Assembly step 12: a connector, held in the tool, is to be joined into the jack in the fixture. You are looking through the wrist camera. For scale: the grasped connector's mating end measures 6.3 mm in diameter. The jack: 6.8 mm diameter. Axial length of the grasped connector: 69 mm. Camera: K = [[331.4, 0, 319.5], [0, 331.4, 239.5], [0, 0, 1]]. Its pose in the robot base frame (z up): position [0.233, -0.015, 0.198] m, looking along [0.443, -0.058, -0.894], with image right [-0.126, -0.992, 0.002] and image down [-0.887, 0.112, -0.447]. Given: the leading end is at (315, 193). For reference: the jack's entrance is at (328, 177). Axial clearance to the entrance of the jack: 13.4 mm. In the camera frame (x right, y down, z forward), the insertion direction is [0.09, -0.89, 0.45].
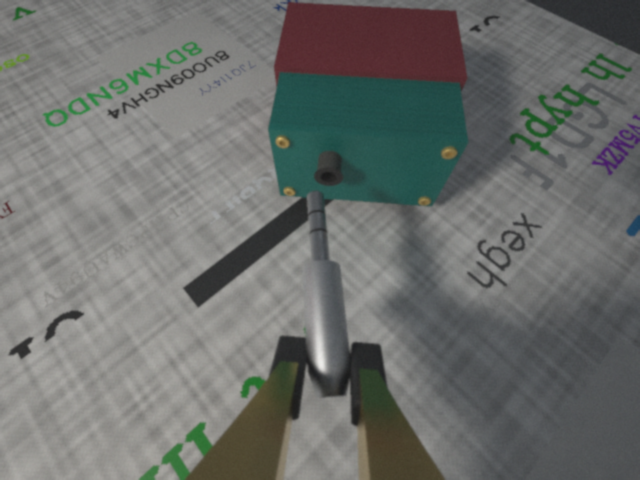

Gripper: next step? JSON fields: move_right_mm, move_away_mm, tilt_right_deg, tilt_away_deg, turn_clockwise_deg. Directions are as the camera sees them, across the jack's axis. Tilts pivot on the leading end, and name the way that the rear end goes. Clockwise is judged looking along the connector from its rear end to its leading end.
{"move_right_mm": 4.5, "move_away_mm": 6.6, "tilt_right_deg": -9, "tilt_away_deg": 1, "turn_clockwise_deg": 0}
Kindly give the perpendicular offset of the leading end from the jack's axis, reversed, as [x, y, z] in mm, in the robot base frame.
[-0.9, -4.1, -6.8]
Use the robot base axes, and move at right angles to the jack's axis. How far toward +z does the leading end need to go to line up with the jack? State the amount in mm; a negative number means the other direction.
-6.8
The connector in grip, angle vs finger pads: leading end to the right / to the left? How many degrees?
left, 9 degrees
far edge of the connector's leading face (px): (315, 197)
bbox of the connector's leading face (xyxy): [309, 190, 321, 197]
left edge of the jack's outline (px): (320, 176)
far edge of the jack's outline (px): (327, 182)
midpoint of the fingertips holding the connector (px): (329, 349)
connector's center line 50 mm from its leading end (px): (326, 327)
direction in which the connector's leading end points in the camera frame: [-0.07, -0.89, 0.45]
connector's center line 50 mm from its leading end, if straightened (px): (300, 327)
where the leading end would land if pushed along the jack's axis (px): (318, 165)
